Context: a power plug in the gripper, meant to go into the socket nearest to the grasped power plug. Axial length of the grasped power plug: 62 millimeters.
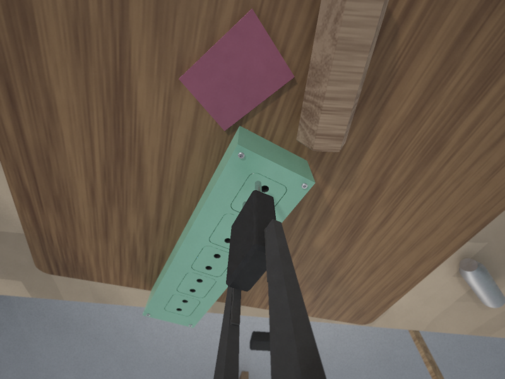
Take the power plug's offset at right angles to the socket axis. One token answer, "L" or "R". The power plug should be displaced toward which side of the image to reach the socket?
R
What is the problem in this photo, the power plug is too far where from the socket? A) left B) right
A
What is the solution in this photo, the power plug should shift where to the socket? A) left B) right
B
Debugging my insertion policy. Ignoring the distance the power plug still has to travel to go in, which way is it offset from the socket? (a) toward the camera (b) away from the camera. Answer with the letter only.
a
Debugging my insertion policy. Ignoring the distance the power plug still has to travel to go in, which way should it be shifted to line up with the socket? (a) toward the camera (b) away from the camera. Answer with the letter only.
b
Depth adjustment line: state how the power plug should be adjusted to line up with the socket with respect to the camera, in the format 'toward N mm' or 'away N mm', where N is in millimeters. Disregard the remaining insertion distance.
away 11.2 mm
